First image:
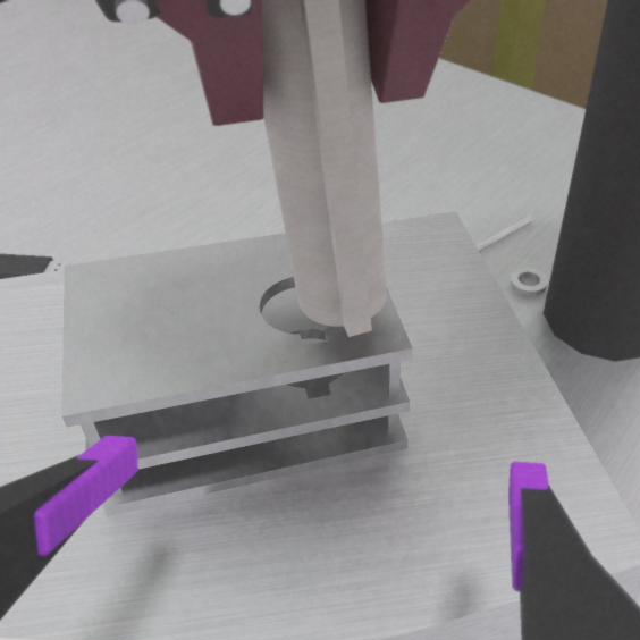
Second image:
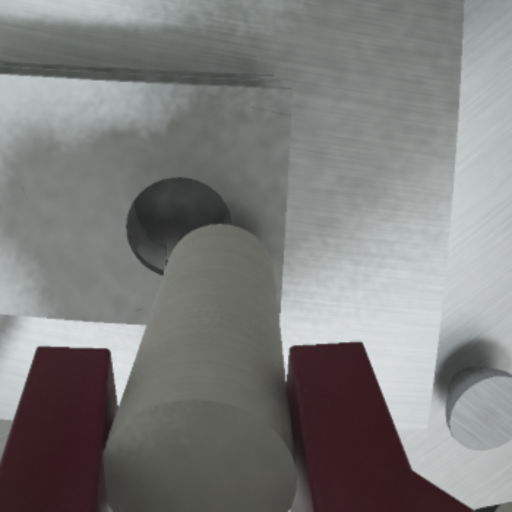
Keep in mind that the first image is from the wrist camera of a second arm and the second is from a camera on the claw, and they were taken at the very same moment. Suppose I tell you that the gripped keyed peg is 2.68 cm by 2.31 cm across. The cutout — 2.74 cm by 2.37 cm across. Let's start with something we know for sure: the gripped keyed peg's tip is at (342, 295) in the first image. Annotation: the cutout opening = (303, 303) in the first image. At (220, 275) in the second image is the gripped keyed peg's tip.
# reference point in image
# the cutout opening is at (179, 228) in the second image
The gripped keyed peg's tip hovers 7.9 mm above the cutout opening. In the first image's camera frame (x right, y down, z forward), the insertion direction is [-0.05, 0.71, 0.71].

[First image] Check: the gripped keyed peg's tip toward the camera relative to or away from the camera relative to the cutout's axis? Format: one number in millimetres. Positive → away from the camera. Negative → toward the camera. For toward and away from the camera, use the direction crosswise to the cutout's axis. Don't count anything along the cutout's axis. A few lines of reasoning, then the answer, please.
The first image: leading end at (342, 295), cutout at (303, 303)
The second image: leading end at (220, 275), cutout at (179, 228)
Let g be the gap along the axis, d the offset away from the first image's camera, and s the offset to the right in the first image
s ≈ 10.4 mm
In the first image it looks 1.5 mm out along the axis: 0.74 g + 0.67 d - 0.02 s = 1.5
In the second image it looks 9.5 mm out along the axis: 0.27 g - 0.95 d + 0.13 s = 9.5
Solving: g = 8.0 mm, d = -6.3 mm
Answer: -6.3

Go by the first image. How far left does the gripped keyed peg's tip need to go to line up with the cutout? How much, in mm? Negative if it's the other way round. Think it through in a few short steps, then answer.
Leading end at (342, 295), cutout at (303, 303)
Gap along the axis ≈ 7.9 mm
Pushed straight in, it lands at (343, 317)
Its miss has a component of 38.9 px right
Scale that way ≈ 3.74 px/mm
Offset = 38.9 / 3.74 = 10.4 mm
Answer: 10.4

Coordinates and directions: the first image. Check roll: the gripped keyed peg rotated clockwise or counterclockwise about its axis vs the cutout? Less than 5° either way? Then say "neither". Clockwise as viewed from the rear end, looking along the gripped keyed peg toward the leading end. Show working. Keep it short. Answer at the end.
Across its leading end, its midline runs from (300, 306) to (384, 284)
Matched to the cutout, that would run from (299, 304) to (385, 285)
So it's rolled about 3° counterclockwise
Answer: neither

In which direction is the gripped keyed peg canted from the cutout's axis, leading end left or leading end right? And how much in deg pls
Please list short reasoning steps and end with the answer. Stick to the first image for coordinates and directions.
Leading end at (342, 295)
50 mm back along its center line: (320, 121)
If it were straight, that would be at (336, 120)
The difference has a component of 16.2 px left
At about 4.71 px/mm, that's 16.2 / 4.71 = 3.4 mm
Its rear end leans asin(3.4 / 50) = 4° that way, so its leading end points right
Answer: right, 4°

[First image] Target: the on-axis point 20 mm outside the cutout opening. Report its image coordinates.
(298, 245)

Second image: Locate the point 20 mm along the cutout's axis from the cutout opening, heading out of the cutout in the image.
(177, 255)

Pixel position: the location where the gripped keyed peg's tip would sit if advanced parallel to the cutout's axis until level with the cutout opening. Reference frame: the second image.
(219, 263)

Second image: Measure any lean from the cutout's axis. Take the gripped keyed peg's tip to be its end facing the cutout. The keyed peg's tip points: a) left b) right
b

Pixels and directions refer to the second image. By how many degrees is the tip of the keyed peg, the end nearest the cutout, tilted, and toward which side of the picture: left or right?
4° to the right
